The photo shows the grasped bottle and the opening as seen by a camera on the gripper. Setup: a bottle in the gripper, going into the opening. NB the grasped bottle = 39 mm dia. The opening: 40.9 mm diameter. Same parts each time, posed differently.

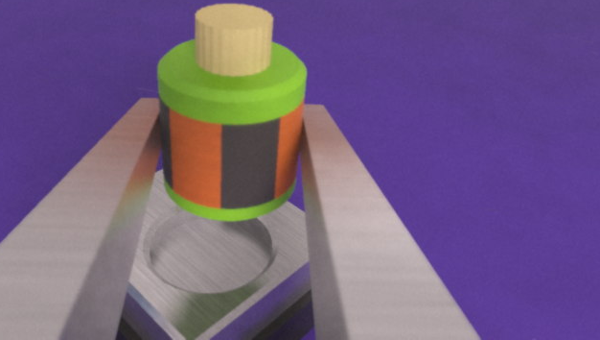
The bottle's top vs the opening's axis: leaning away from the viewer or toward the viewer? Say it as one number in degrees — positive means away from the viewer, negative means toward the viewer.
0

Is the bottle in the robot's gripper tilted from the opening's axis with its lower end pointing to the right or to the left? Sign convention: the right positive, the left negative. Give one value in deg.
0

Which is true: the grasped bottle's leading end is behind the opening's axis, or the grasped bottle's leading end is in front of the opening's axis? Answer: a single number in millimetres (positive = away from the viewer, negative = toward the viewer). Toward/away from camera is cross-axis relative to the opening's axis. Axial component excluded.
-5.8

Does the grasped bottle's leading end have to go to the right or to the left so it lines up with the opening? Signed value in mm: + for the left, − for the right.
5.7
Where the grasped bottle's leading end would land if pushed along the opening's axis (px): [229, 252]
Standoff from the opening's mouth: 28.7 mm

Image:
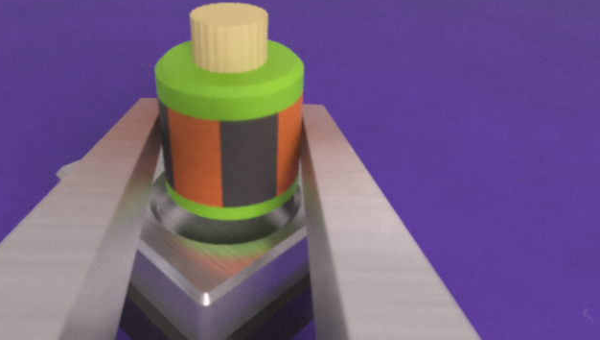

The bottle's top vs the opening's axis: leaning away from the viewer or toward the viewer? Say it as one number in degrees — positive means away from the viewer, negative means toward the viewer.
0

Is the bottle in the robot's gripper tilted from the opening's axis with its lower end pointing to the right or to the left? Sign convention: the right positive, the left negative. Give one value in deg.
2

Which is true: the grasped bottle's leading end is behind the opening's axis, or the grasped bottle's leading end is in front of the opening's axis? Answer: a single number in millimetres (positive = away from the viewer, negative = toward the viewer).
1.6

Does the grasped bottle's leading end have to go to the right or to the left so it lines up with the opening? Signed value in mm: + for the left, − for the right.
1.9
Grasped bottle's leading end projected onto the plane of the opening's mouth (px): [233, 189]
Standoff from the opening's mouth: 2.6 mm

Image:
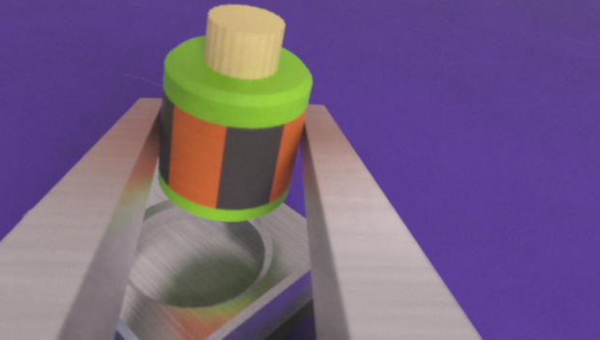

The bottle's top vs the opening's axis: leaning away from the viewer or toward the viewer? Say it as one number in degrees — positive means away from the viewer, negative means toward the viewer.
-1

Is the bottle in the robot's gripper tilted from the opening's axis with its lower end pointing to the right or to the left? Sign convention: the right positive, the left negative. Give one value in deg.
-3

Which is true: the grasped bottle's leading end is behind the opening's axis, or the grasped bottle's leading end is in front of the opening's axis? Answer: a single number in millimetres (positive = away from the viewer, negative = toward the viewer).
11.6

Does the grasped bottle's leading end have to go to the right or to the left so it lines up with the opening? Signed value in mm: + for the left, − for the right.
7.2
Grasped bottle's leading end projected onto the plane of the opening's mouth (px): [221, 218]
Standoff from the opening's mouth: 14.7 mm

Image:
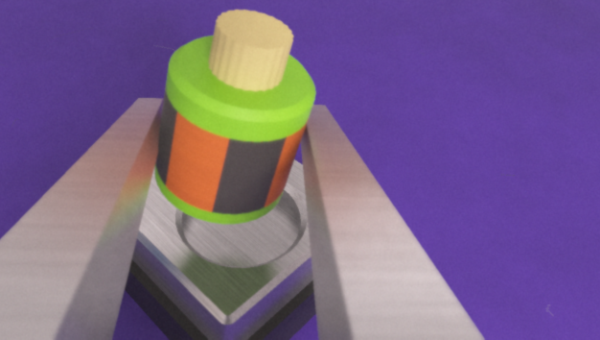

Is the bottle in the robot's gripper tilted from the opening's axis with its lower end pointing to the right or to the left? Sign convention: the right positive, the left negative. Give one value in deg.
-10

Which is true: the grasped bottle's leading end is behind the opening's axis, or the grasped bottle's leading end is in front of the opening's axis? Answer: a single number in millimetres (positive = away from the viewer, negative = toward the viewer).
-7.5

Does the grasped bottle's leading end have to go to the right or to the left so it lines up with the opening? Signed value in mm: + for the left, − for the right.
-7.3
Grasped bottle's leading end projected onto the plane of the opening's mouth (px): [219, 230]
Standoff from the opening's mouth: 23.2 mm

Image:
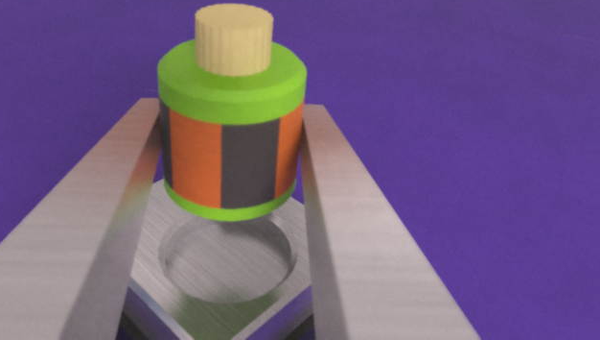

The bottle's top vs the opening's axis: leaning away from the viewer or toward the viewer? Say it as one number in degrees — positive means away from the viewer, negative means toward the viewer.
0

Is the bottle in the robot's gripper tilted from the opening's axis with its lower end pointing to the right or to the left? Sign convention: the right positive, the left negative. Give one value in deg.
0

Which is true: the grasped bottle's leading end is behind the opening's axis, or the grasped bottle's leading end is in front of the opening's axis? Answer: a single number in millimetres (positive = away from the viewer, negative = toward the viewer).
0.0

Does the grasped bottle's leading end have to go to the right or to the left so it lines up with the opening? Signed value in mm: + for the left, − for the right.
0.0
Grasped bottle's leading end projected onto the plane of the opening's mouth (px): [229, 246]
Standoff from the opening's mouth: 26.2 mm
